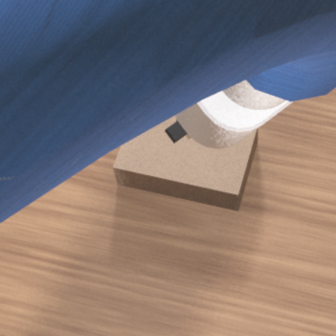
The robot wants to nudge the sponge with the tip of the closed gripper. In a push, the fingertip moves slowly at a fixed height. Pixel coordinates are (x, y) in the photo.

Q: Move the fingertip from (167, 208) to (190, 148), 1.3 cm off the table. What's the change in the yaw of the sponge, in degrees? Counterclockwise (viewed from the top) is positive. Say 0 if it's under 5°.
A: 0
